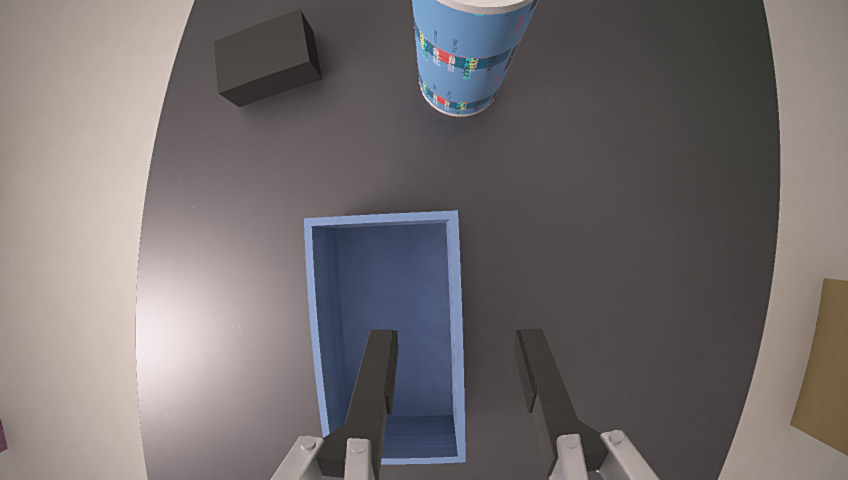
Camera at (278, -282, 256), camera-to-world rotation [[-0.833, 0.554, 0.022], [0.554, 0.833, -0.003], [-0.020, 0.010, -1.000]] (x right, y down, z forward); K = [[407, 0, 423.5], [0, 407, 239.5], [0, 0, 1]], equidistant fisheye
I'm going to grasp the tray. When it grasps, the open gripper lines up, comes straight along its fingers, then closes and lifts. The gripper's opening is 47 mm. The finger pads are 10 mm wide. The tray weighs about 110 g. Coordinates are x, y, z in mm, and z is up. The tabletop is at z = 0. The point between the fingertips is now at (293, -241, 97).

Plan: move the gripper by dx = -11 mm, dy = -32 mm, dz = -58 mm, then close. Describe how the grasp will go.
It's held firmly, and lifts cleanly.

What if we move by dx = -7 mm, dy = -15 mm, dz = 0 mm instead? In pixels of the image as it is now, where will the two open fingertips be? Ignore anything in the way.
(391, 299) and (509, 299)

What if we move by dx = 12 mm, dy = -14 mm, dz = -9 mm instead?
(357, 321) and (469, 322)

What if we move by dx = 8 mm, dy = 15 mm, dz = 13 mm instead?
(400, 391) and (523, 389)

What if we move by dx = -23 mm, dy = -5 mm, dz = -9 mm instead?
(439, 295) and (549, 294)
